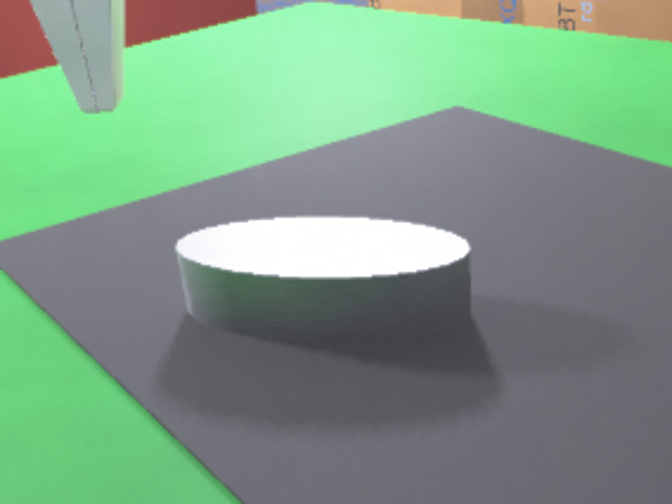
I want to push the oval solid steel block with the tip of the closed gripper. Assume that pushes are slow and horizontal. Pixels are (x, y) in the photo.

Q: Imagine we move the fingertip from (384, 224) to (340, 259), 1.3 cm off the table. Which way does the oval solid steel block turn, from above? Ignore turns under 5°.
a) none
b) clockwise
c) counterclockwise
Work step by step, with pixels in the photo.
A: In the photo, it goes mostly left.
The center of mass is at (324, 277). Projected to the push's height, it's at (323, 272).
The push's line passes through the center of mass.
Pushing left, through the center of mass, slides it with almost no turn.
Answer: a
